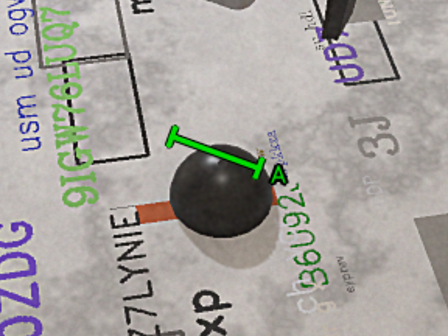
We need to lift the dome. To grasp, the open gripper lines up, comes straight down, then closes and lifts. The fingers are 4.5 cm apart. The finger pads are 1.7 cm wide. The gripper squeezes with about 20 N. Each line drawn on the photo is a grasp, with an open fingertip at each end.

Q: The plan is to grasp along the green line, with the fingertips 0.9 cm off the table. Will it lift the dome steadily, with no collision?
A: No.
